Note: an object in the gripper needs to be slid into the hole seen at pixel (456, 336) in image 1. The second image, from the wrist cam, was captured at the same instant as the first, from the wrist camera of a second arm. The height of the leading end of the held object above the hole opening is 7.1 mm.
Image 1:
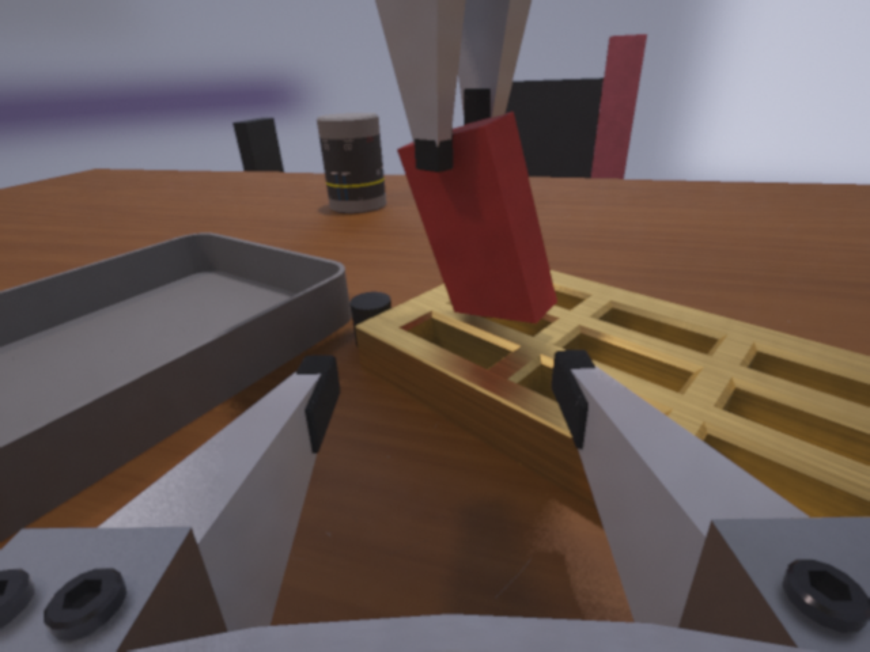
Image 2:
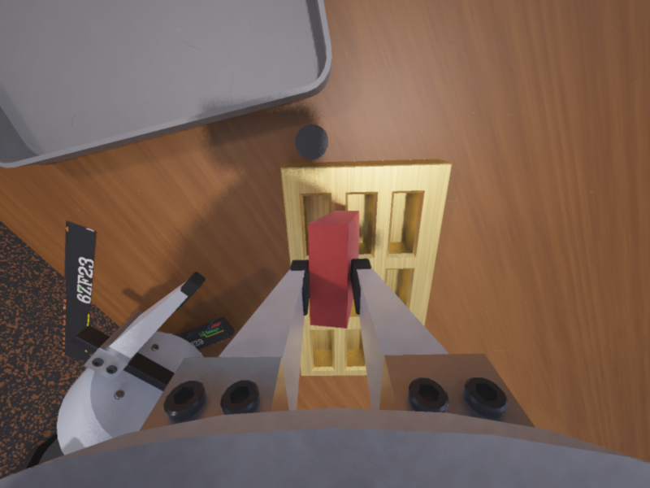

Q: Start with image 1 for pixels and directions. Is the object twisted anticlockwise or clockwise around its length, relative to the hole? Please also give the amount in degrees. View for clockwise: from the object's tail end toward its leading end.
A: 0°
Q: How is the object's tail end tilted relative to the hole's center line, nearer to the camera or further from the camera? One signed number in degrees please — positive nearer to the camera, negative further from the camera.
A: 0
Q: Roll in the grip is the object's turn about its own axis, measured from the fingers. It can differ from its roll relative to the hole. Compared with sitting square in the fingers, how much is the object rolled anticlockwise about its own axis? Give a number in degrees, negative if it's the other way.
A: -1
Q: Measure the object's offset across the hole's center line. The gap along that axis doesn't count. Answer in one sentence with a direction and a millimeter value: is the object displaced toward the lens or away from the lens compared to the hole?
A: It is displaced 9.9 mm away from the lens.
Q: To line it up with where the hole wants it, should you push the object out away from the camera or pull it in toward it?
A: Pull in
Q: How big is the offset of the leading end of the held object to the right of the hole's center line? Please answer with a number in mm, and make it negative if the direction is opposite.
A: 17.6
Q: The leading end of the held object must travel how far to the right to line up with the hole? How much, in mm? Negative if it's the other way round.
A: -17.6
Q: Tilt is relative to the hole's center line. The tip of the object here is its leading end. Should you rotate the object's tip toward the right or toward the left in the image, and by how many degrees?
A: Toward the left, 17°
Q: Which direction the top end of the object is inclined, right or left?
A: It is inclined to the left.
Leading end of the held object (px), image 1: [503, 308]
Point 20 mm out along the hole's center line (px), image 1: [455, 288]
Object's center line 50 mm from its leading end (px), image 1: [465, 182]
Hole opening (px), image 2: [316, 228]
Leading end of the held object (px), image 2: [346, 243]
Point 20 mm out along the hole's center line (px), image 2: [315, 240]
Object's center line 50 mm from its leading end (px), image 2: [334, 265]
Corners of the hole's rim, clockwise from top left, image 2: [302, 196], [328, 196], [329, 256], [306, 256]
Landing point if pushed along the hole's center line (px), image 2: [346, 238]
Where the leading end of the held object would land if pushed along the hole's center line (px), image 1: [502, 324]
